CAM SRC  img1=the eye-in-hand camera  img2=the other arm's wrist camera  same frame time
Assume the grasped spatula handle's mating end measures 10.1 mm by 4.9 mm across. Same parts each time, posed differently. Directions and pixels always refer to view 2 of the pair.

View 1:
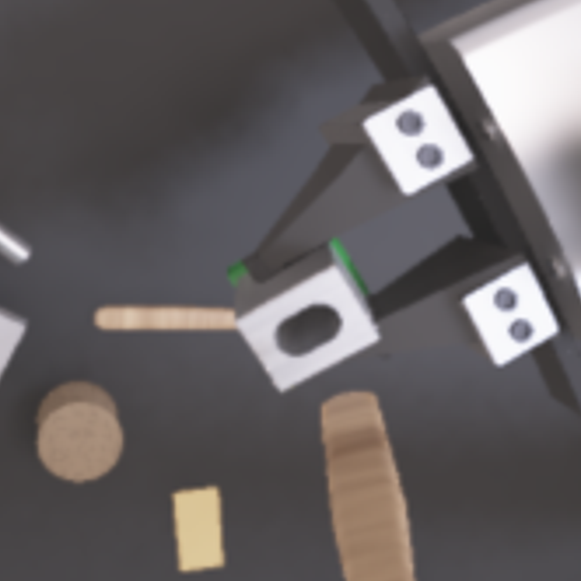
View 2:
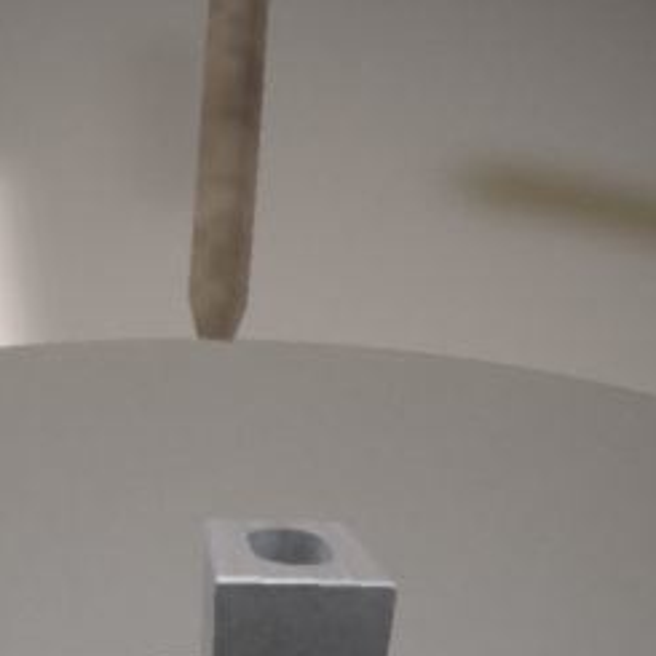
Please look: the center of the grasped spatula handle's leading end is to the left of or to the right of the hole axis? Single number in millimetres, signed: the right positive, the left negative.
-8.5
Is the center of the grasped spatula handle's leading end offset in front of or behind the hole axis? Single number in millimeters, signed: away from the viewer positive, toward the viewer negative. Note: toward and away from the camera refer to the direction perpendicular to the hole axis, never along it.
-2.9
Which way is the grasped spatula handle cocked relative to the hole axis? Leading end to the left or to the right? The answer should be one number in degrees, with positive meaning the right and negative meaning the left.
-3
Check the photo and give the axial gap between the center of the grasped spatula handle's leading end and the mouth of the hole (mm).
22.4

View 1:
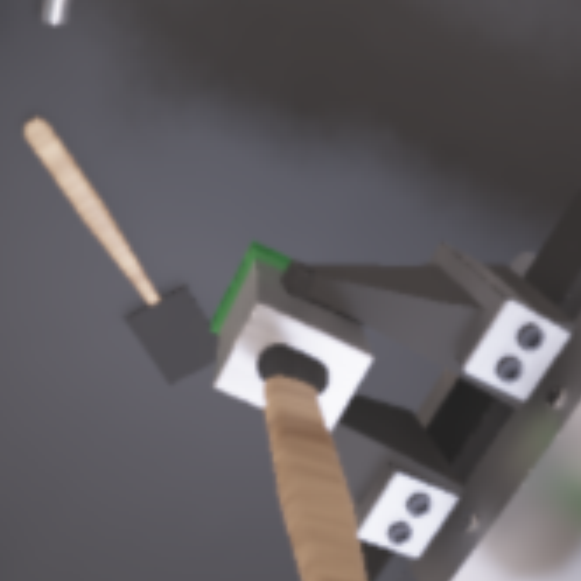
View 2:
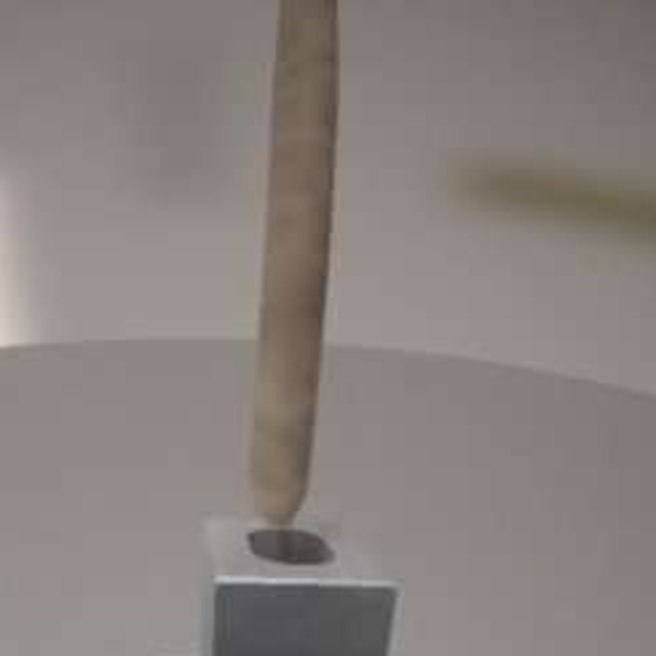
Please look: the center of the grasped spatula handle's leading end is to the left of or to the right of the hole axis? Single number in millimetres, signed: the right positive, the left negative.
-1.9
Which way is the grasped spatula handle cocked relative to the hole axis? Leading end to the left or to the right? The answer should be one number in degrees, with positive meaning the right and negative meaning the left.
-2
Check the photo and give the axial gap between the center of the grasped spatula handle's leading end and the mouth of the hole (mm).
3.0

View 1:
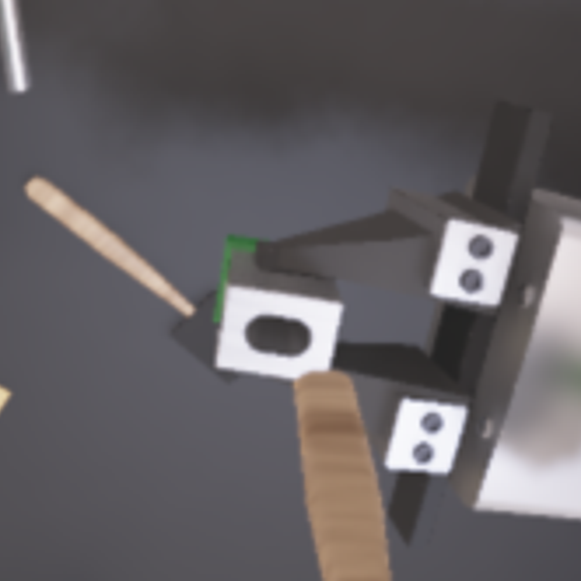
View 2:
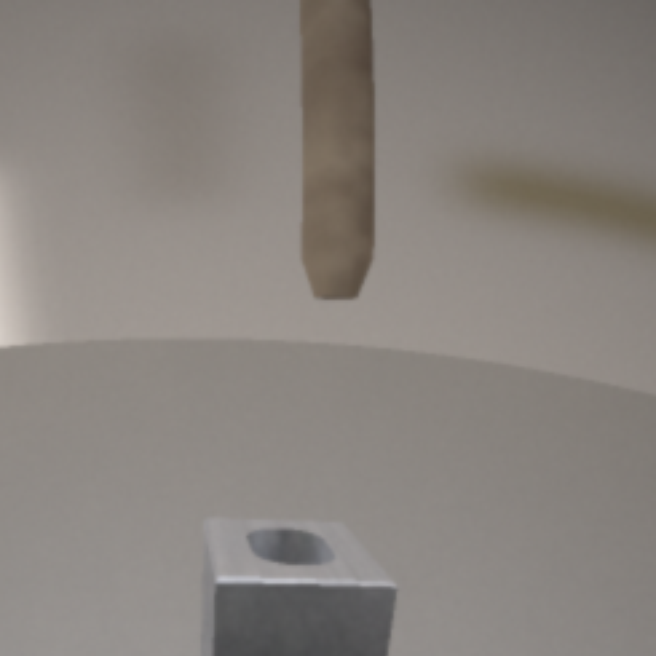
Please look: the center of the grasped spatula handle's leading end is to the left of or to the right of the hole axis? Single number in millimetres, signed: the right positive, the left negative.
3.3
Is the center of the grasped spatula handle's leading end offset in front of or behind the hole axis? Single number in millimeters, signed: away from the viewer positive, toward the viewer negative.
-6.2
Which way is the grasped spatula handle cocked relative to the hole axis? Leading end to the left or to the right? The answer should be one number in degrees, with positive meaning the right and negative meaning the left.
0
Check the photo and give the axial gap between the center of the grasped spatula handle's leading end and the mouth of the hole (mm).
27.2

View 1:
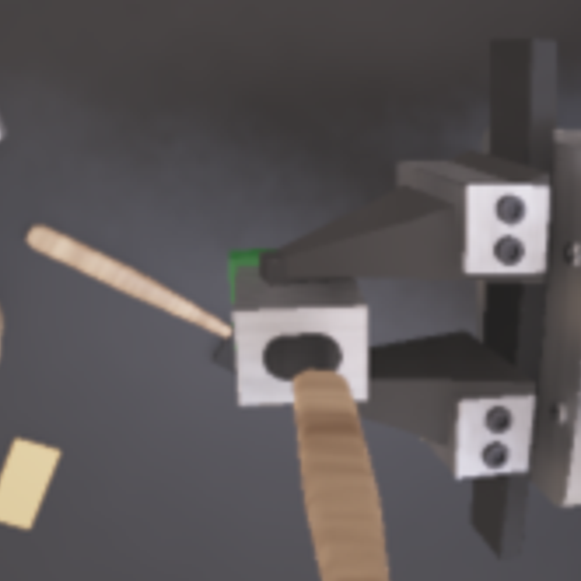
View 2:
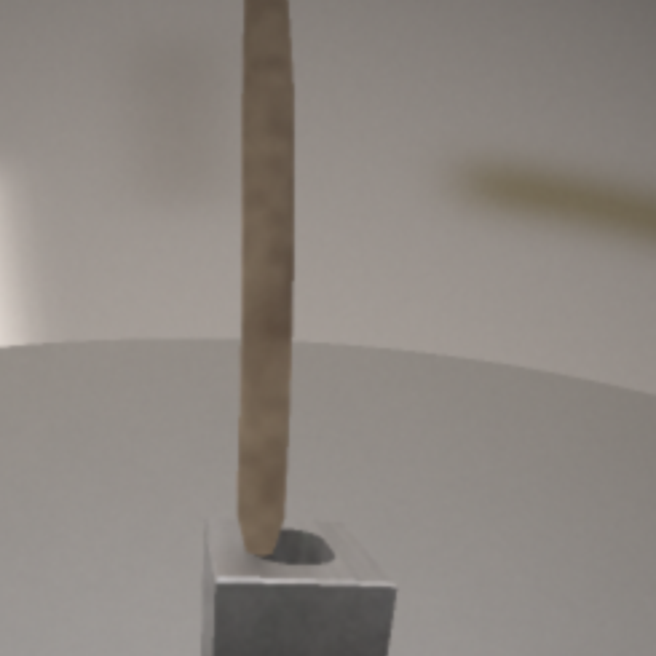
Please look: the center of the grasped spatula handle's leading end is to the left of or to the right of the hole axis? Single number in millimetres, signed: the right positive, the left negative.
-3.4
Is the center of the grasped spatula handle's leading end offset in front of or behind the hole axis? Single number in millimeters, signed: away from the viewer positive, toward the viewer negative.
-3.5
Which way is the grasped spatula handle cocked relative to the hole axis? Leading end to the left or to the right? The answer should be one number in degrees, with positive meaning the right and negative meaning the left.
0
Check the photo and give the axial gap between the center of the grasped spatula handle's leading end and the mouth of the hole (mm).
0.6
